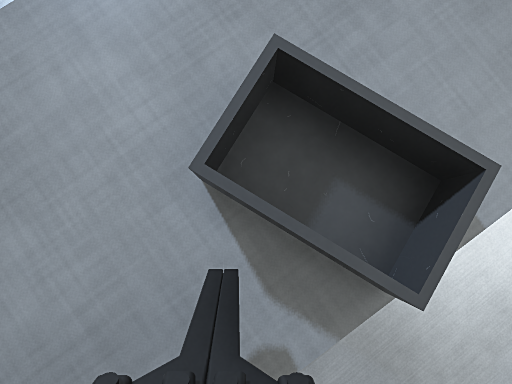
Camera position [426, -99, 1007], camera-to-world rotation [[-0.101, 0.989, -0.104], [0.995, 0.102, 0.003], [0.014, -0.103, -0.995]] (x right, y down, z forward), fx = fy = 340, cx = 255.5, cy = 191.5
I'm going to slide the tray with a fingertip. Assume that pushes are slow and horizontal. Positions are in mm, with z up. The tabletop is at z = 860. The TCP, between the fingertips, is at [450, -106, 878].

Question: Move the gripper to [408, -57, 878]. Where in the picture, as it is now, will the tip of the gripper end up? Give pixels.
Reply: [364, 190]

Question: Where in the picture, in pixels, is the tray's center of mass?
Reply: [332, 175]

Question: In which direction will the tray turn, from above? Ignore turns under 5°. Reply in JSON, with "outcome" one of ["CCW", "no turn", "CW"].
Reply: {"outcome": "CCW"}

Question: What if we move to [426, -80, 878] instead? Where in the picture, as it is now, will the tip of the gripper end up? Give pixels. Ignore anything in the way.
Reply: [300, 231]

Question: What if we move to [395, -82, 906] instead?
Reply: [316, 133]

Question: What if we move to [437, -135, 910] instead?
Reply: [119, 253]
